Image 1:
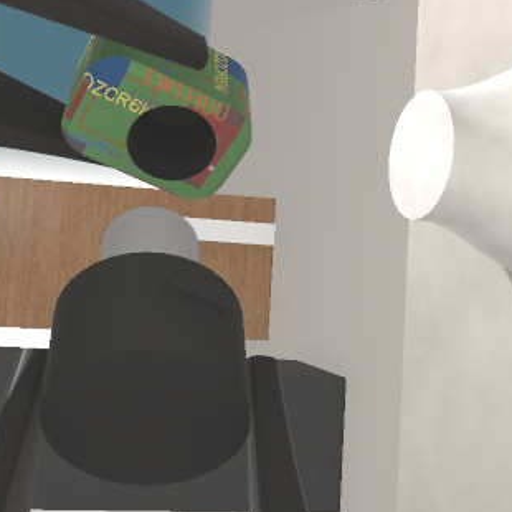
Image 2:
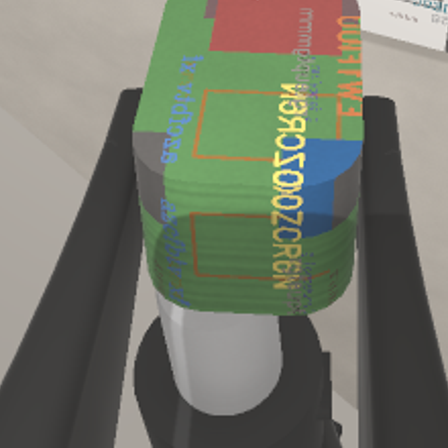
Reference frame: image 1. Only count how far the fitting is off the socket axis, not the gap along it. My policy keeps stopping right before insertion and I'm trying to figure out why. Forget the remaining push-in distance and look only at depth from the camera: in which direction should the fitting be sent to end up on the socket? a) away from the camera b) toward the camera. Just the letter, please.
b
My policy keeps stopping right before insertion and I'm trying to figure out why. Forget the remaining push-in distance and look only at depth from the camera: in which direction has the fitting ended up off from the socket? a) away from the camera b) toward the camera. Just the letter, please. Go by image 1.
a
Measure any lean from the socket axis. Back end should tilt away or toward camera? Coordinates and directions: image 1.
away
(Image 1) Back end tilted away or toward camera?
toward
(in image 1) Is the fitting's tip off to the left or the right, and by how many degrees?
The left, 2°
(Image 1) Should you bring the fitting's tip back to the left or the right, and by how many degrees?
The right, 2°
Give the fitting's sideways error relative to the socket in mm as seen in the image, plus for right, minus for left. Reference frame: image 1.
-3 mm
